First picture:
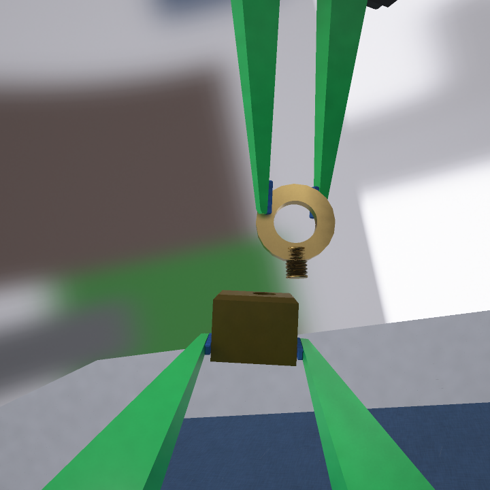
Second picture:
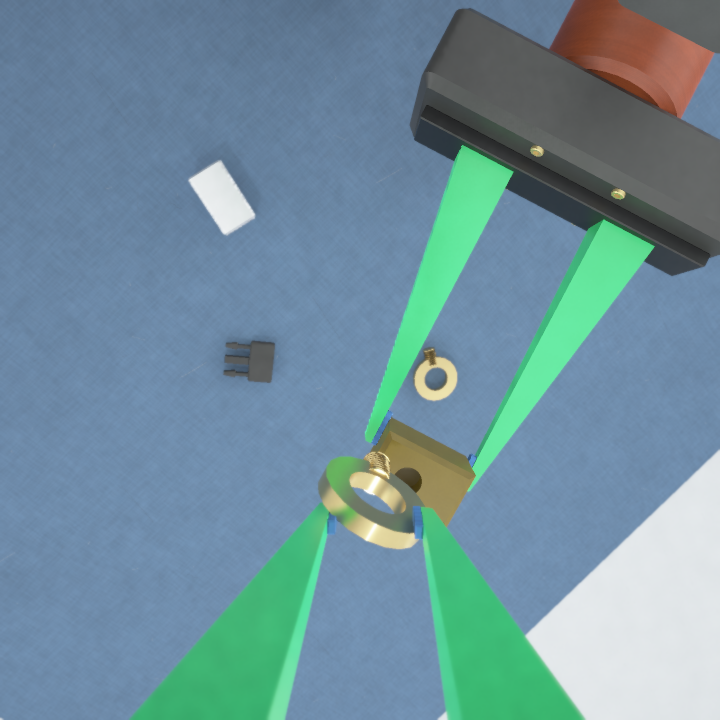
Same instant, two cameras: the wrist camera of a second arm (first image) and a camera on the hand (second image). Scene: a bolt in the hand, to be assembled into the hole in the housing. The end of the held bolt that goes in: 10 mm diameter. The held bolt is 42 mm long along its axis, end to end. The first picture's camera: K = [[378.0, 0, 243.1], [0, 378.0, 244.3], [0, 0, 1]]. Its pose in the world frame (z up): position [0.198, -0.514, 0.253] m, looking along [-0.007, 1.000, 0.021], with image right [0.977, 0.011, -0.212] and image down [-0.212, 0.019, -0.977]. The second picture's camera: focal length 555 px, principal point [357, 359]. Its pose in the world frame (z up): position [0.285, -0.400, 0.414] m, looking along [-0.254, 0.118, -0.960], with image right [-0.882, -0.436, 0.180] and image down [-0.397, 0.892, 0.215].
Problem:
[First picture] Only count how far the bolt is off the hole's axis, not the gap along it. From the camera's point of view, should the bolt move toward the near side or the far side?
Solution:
Toward the far side.

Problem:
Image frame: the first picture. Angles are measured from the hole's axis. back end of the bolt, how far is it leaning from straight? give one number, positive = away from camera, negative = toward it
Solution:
+8.6°

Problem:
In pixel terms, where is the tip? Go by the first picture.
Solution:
[296, 278]

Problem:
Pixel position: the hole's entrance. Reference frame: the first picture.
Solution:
[264, 293]

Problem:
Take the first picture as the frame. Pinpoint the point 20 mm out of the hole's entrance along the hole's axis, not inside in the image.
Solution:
[265, 248]

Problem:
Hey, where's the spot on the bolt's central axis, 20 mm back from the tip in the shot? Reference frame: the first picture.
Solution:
[295, 233]

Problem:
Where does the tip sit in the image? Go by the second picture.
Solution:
[376, 463]

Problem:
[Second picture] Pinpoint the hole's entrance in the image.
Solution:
[407, 481]

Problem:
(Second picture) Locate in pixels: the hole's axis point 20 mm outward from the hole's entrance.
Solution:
[409, 501]

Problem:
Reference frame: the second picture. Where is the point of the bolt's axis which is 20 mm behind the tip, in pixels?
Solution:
[373, 492]

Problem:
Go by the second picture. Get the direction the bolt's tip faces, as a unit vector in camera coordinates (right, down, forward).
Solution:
[0.07, -0.27, 0.96]

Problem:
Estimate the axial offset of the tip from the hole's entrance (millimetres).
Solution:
8

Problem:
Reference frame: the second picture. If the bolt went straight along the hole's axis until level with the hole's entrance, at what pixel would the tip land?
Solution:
[376, 457]

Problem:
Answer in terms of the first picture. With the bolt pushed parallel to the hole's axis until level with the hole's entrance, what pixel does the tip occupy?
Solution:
[296, 295]
